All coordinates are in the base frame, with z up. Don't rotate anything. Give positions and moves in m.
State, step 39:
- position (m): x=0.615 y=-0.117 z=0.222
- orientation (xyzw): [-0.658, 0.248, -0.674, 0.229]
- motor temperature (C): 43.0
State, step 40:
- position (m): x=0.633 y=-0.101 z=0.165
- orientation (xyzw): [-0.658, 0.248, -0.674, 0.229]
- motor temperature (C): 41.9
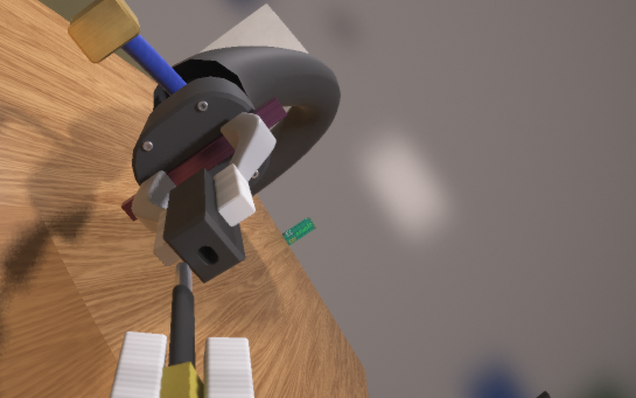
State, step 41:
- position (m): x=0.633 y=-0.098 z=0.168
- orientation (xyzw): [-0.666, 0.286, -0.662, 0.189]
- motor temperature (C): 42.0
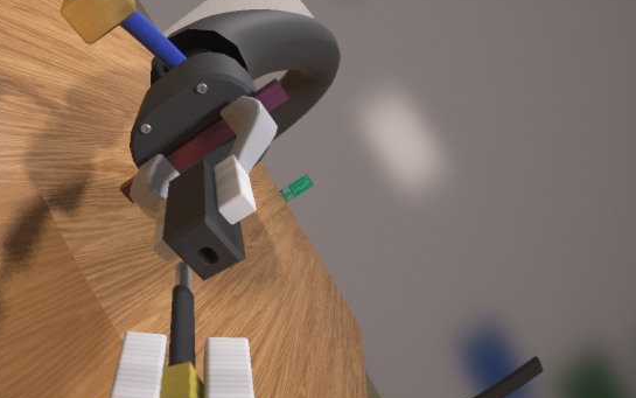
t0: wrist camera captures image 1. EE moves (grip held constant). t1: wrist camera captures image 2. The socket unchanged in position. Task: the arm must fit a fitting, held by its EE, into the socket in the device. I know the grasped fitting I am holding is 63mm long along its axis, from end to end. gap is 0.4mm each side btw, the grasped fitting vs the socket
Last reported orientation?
[-0.666, 0.286, -0.662, 0.189]
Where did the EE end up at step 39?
x=0.615 y=-0.117 z=0.222
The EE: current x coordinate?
0.633
